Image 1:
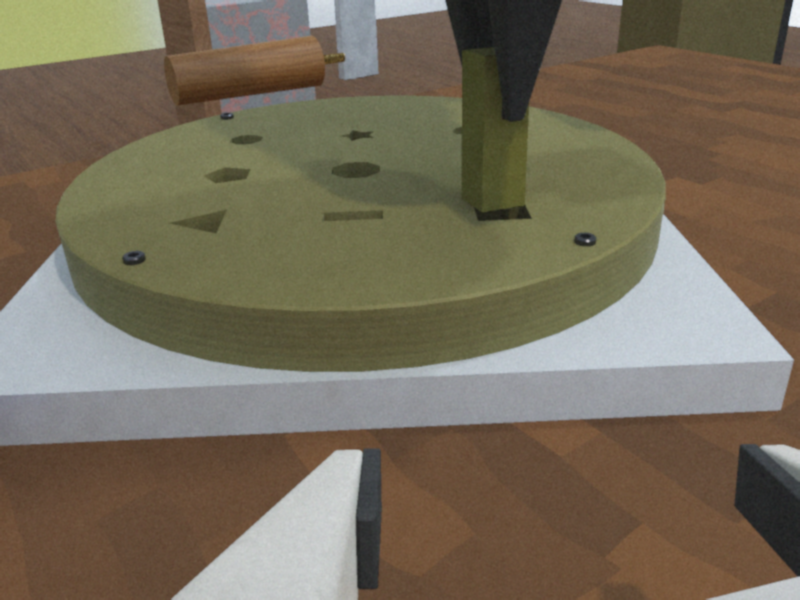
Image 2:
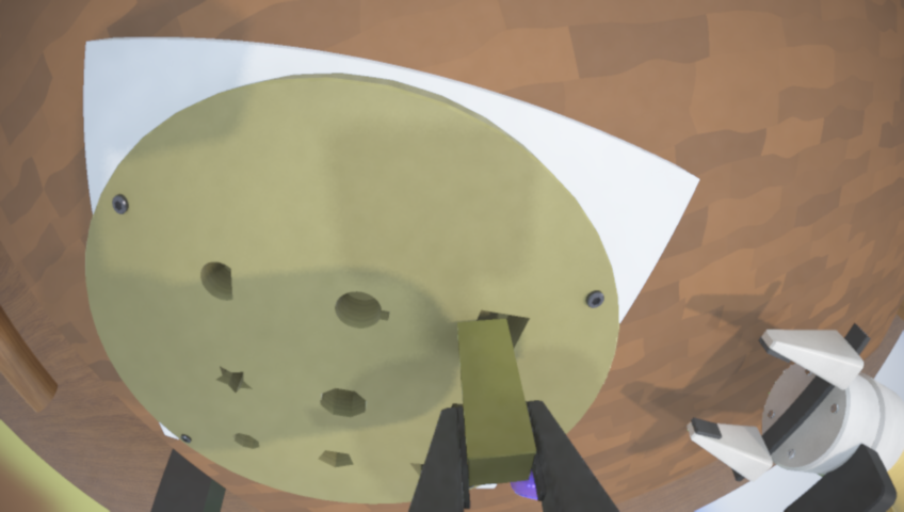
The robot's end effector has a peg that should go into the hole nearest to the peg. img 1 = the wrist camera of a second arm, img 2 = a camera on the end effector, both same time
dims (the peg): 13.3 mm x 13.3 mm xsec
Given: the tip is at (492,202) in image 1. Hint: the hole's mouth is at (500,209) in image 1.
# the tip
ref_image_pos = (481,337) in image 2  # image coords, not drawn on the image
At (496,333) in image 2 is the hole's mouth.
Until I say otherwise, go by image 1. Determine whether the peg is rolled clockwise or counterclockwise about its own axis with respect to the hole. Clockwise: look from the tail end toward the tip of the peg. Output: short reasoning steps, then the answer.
Across its tip, its midline runs from (471,206) to (513,199)
Matched to the hole, that would run from (469,203) to (515,201)
So it's rolled about 19° counterclockwise
=> Counterclockwise

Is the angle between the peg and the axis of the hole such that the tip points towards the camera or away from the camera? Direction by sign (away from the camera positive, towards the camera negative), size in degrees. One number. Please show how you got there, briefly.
If it were straight, the peg would be seen about 68° from end-on
It's seen about 71° from end-on
Its tail end leans 71 - 68 = 3° away from the camera, so its tip points towards the camera
=> -3

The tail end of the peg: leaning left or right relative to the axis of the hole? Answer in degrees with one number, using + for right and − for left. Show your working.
Tip at (492,202)
30 mm back along its center line: (495,96)
If it were straight, that would be at (495,97)
The difference has a component of 0.6 px left
At about 3.76 px/mm, that's 0.6 / 3.76 = 0.2 mm
Its tail end leans asin(0.2 / 30) = 0° that way
=> 0

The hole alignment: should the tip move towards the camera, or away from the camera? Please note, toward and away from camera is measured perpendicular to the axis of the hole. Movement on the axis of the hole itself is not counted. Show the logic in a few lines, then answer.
Image 1: tip at (492,202), hole at (500,209)
Image 2: tip at (481,337), hole at (496,333)
Let g be the gap along the axis, d the offset away from image 1's camera, and s the offset to the right in image 1
s ≈ -2.4 mm
In image 1 it looks 1.9 mm out along the axis: 0.93 g + 0.38 d = 1.9
In image 2 it looks -4.4 mm across the axis (right is positive): -0.76 d + 0.65 s = -4.4
Solving: g = 0.5 mm, d = 3.7 mm
=> Towards

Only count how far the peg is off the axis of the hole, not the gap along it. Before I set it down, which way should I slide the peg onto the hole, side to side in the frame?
Right

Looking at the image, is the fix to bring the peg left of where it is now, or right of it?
The fix is to bring it right.
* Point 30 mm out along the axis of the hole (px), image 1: (504,103)
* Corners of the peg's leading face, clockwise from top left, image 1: (461,199), (502,193), (524,206), (482,213)
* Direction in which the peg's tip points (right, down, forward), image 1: [0.03, 0.91, 0.42]
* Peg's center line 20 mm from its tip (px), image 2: (489,392)
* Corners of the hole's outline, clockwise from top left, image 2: (480,309), (530,317), (510,354), (464,348)
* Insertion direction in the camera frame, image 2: [-0.09, -0.53, 0.84]
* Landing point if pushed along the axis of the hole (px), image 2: (481,336)
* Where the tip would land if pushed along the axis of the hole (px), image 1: (492,204)
